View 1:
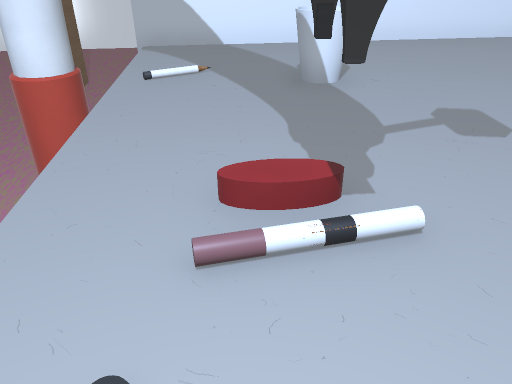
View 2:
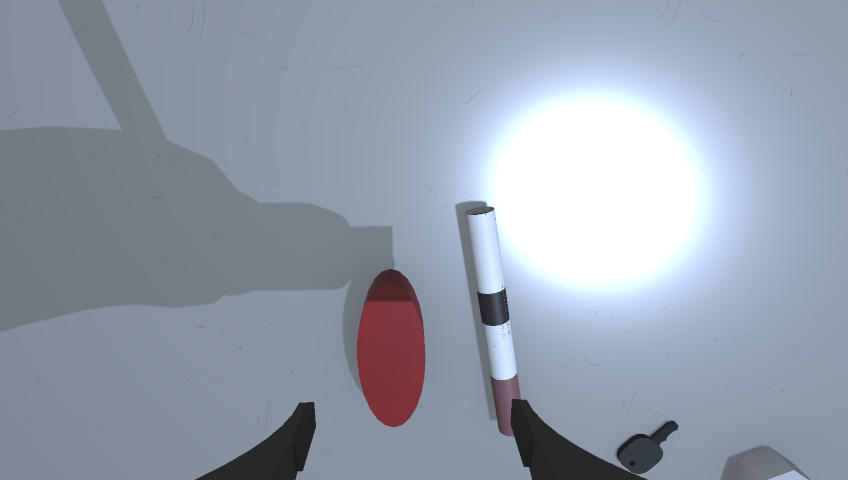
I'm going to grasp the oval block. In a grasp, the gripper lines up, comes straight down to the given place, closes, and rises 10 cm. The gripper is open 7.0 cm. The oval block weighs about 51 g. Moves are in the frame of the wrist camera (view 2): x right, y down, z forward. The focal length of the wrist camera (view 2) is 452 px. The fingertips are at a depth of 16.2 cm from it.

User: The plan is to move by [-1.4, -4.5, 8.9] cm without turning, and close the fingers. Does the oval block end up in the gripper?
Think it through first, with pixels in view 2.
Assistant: Open fingertips: [328, 270] and [454, 269]
Their height above the table: 0.6 cm
Way in: clear.
The fingers overlap it by 1.5 cm from their tips.
They only catch its edge, so the first finger pushes it aside.
Answer: No
